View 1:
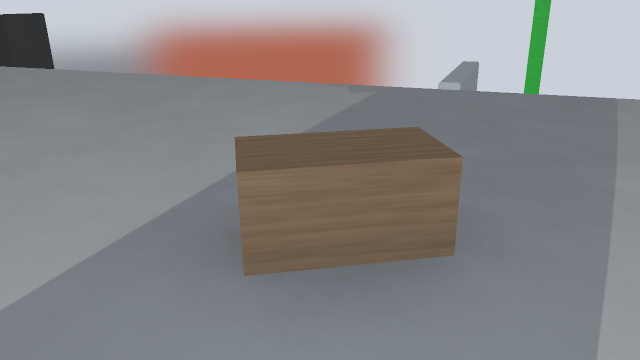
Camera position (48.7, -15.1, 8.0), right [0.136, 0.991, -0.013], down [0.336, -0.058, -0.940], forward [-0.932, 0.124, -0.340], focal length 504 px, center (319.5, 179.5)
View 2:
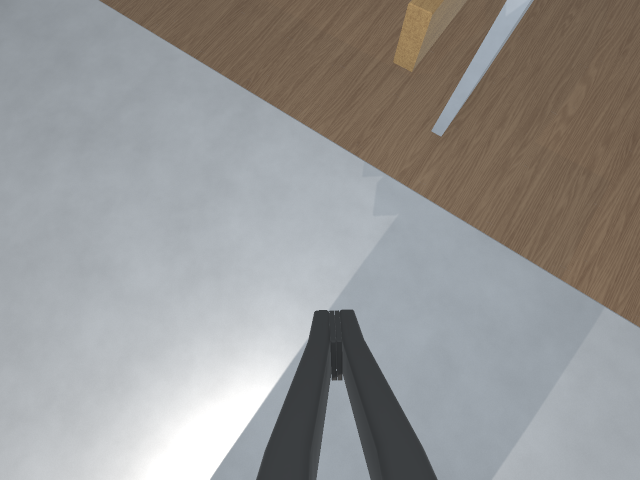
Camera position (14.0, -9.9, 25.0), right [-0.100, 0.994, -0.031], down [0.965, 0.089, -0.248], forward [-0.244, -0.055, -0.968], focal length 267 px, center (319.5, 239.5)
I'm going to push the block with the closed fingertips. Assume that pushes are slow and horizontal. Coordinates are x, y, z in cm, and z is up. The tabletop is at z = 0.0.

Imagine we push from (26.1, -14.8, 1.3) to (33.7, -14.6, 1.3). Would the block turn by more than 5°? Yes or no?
Yes
